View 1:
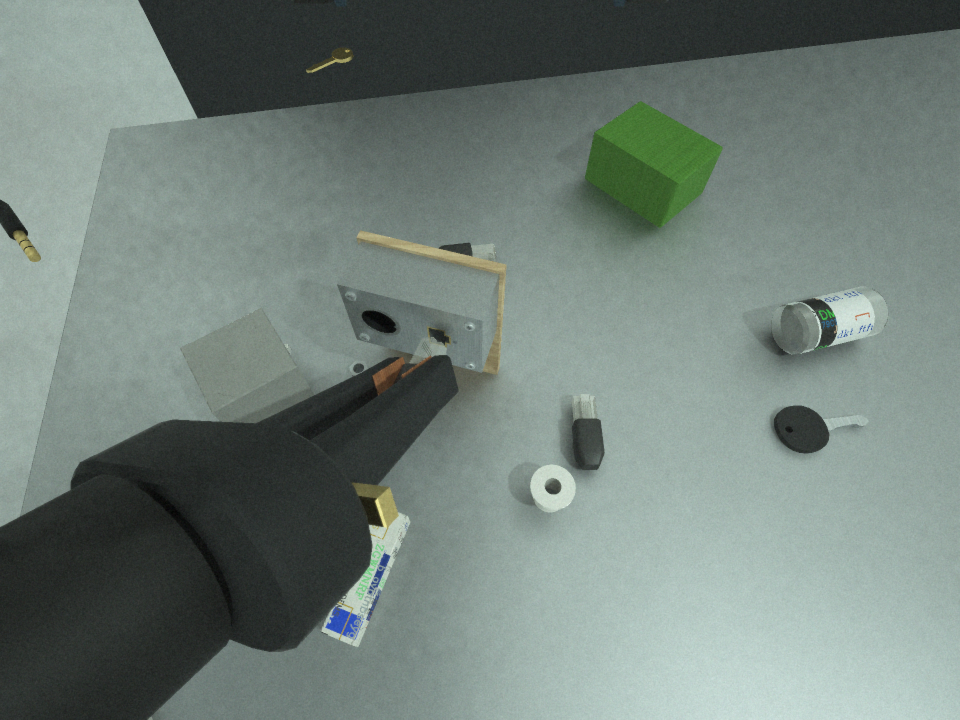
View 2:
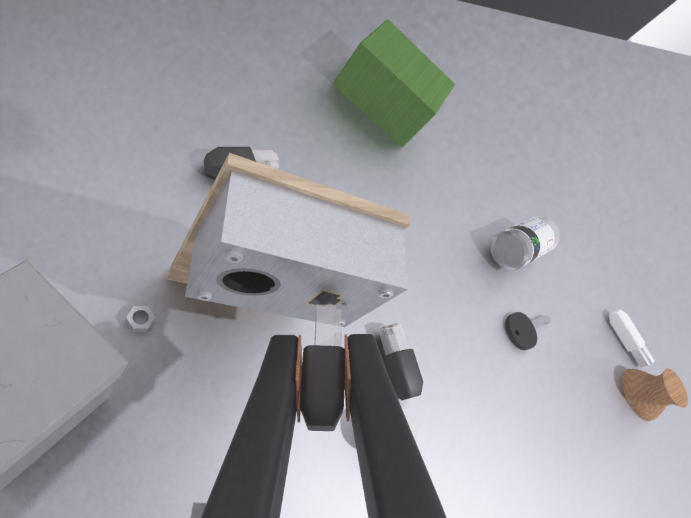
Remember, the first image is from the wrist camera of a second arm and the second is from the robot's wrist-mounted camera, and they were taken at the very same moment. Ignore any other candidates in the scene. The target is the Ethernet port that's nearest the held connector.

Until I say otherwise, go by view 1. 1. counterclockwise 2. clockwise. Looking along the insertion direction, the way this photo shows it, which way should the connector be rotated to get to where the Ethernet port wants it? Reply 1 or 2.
2
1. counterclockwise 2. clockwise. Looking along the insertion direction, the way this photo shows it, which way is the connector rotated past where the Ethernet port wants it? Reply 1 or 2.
1
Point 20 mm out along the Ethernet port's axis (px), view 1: (421, 374)
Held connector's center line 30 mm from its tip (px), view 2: (322, 397)
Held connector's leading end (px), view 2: (326, 311)
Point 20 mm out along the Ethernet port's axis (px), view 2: (322, 354)
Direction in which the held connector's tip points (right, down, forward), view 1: [0.33, -0.80, 0.51]
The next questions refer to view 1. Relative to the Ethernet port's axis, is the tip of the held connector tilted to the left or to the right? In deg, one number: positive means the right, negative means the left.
+3
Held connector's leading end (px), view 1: (434, 345)
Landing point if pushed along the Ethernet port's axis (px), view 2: (326, 298)
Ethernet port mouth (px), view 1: (437, 337)
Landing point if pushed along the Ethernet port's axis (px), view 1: (438, 336)
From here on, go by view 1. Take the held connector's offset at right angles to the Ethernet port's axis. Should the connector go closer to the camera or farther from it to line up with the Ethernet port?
Farther
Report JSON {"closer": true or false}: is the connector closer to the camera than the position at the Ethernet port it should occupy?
{"closer": true}
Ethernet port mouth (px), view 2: (323, 299)
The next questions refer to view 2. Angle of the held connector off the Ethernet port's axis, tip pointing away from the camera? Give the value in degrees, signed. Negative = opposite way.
+3
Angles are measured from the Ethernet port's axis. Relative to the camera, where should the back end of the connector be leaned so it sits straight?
Away from the camera
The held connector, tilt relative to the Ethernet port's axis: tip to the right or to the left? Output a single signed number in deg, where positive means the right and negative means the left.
+1
